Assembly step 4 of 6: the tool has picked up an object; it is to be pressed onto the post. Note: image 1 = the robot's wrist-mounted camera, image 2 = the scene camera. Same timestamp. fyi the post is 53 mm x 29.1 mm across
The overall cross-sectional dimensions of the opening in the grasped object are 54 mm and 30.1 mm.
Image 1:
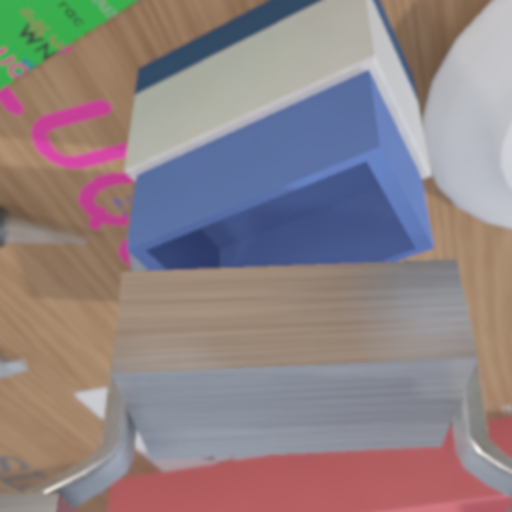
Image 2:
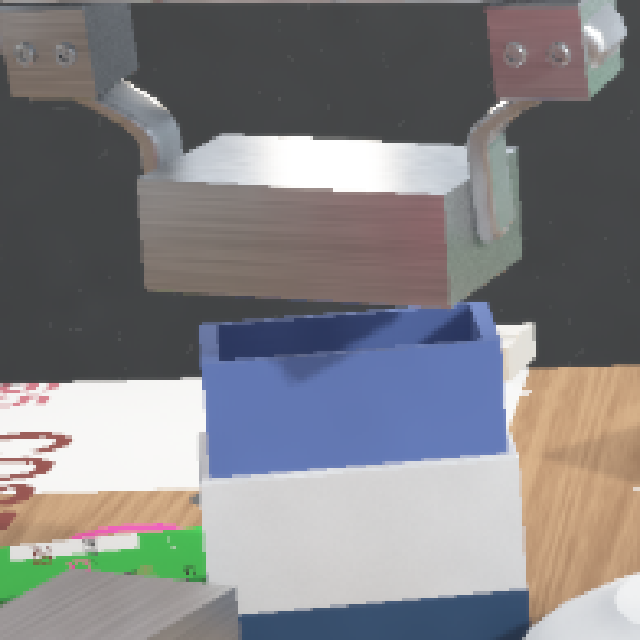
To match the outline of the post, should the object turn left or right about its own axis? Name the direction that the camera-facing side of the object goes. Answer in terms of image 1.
left

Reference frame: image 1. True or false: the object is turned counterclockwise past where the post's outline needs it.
False

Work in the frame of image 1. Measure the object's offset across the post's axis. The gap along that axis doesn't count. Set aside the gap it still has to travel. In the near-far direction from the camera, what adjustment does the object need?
Move it nearer the camera.

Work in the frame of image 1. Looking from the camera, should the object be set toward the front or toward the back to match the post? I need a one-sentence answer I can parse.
It should be set toward the front.

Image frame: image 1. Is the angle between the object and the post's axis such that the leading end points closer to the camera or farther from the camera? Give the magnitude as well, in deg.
closer, 1°

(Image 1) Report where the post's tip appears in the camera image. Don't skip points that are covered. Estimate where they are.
(282, 249)

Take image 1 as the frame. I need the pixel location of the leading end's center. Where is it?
(291, 320)

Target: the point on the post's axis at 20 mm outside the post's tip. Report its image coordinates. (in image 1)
(284, 333)

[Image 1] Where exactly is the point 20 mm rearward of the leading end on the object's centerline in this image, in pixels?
(296, 412)

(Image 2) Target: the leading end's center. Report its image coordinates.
(335, 274)

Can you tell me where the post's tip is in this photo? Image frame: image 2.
(347, 332)

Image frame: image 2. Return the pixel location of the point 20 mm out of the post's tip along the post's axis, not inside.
(340, 225)

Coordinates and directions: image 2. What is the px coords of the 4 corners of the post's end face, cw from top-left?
(198, 324), (486, 301), (501, 340), (201, 365)

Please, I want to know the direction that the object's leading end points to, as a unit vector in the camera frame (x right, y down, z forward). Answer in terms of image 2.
[0.03, 0.97, 0.24]

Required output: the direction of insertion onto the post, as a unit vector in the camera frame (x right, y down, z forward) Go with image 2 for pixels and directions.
[0.04, 0.98, 0.21]

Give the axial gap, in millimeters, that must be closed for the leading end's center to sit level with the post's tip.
12.5 mm

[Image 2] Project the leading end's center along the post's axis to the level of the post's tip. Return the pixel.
(340, 342)

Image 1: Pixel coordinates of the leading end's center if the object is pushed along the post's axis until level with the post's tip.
(289, 270)

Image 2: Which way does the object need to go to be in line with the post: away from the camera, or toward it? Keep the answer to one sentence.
It needs to go away from the camera.
